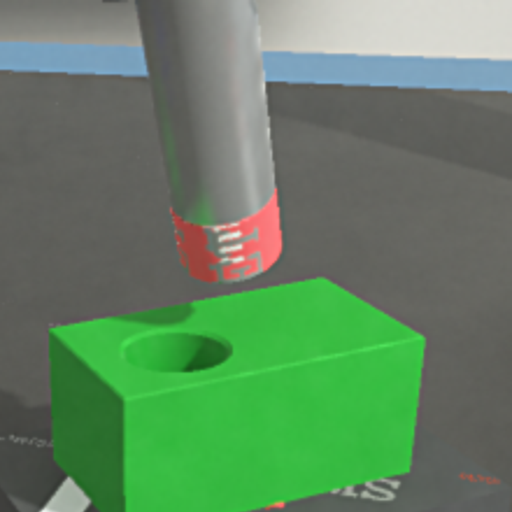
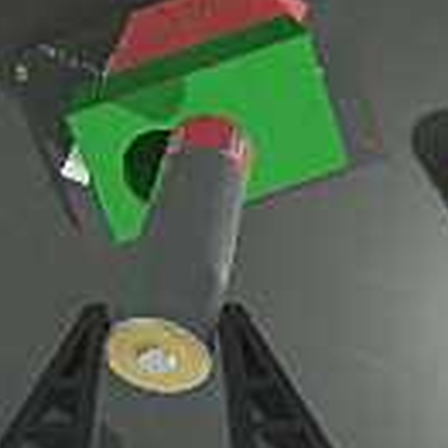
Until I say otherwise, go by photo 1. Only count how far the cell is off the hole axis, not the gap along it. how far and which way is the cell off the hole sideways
11 mm right
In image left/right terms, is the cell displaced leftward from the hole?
No
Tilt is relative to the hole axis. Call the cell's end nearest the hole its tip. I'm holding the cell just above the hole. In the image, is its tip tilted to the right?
Yes
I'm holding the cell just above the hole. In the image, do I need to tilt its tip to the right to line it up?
No
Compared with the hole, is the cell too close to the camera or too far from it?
Too far
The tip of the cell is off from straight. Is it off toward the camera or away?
away
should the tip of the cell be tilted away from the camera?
no
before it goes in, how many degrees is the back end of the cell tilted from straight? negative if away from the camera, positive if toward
+18.2°
